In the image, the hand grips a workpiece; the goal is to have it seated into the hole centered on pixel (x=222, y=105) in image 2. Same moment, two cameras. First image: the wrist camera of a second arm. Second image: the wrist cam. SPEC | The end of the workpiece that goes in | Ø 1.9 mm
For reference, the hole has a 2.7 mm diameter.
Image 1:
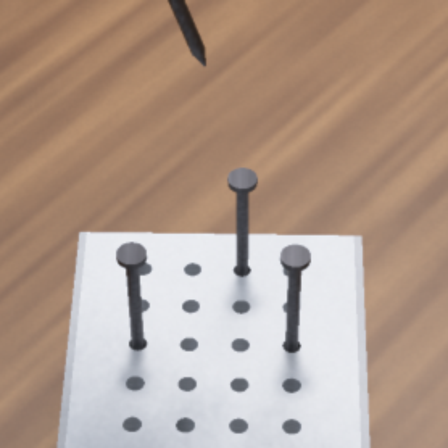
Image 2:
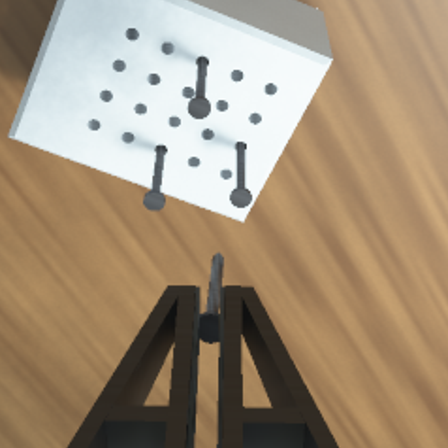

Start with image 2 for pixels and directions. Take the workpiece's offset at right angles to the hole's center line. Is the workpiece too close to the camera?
No.
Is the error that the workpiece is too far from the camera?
Yes
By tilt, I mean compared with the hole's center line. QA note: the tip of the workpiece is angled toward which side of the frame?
Right
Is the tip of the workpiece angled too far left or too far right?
Too far right
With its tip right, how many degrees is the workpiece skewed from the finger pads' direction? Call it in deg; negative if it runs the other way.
1
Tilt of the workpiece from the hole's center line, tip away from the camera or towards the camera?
Away
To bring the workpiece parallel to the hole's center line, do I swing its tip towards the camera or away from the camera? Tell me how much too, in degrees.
Towards, 18 deg
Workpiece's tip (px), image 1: (204, 66)
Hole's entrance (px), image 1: (190, 306)
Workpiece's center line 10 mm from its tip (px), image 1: (181, 11)
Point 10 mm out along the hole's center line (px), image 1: (189, 259)
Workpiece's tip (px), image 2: (218, 253)
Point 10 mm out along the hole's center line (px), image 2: (221, 131)
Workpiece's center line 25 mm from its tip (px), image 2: (211, 318)
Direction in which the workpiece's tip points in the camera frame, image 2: [0.04, -0.22, 0.97]
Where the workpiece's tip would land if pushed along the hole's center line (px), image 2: (222, 118)
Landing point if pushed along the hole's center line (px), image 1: (209, 300)
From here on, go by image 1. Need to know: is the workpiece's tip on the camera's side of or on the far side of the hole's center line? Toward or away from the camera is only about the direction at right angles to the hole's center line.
Far side
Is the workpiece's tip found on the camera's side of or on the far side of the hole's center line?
Far side
